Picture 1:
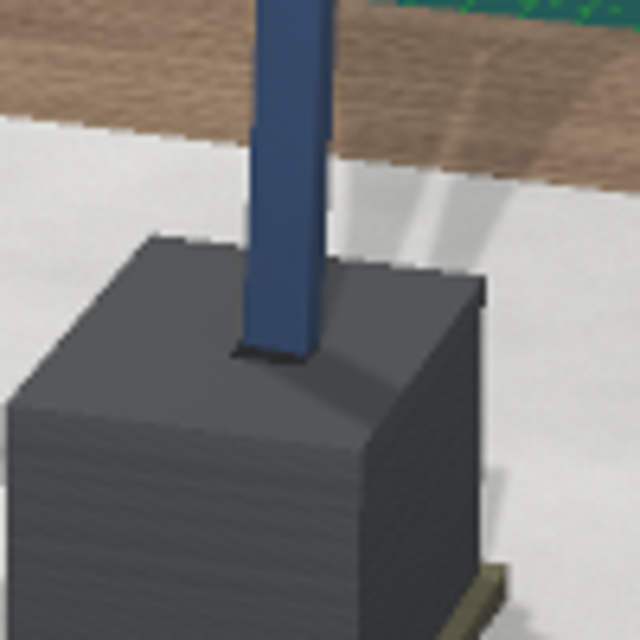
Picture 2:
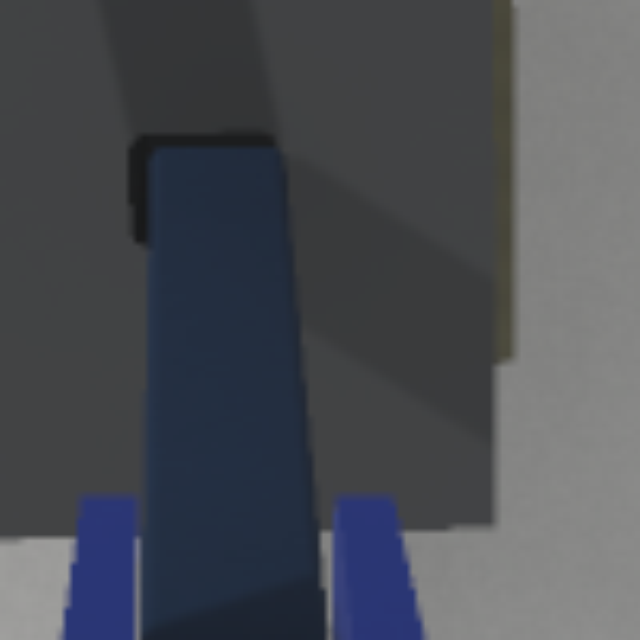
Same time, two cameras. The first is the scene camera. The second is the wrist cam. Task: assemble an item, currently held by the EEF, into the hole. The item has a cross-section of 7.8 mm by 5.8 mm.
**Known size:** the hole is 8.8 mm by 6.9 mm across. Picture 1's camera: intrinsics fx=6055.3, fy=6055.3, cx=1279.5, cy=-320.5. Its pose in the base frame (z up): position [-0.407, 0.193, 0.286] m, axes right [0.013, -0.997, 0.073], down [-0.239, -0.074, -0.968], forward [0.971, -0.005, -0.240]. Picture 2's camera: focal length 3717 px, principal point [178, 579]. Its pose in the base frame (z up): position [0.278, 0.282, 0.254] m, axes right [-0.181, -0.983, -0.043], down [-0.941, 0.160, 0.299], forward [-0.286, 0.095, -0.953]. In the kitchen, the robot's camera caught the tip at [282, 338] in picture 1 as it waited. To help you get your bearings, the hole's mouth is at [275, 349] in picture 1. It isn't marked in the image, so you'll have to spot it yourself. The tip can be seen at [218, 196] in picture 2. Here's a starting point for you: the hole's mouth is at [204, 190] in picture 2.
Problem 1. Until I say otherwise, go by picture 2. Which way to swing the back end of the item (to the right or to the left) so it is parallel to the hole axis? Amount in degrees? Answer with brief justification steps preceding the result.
Tip at [218, 196]
50 mm back along its center line: [228, 523]
If it were straight, that would be at [184, 509]
The difference has a component of 45.4 px to the right
At about 21.95 px/mm, that's 45.4 / 21.95 = 2.1 mm
Its back end leans asin(2.1 / 50) = 2° that way, so its tip points to the left
=> Left, 2°
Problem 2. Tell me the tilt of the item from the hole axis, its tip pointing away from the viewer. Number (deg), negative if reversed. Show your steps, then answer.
Tip at [218, 196]
50 mm back along its center line: [228, 523]
If it were straight, that would be at [184, 509]
The difference has a component of 9.7 px away from the viewer
At about 20.44 px/mm, that's 9.7 / 20.44 = 0.5 mm
Its back end leans asin(0.5 / 50) = 1° that way, so its tip points toward the viewer
=> -1
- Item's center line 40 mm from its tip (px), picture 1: [296, 13]
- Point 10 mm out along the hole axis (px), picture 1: [275, 268]
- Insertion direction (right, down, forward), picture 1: [-0.06, 0.95, 0.32]
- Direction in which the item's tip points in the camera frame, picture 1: [-0.10, 0.94, 0.34]
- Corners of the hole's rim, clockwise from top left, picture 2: [126, 135], [278, 131], [282, 245], [131, 249]
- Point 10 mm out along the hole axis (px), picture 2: [198, 241]
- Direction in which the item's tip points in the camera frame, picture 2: [0.00, -0.39, 0.92]
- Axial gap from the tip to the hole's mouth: 1.5 mm
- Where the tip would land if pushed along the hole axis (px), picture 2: [218, 189]
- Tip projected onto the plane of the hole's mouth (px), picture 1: [282, 350]
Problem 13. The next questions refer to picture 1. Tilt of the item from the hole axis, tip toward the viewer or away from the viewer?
Away
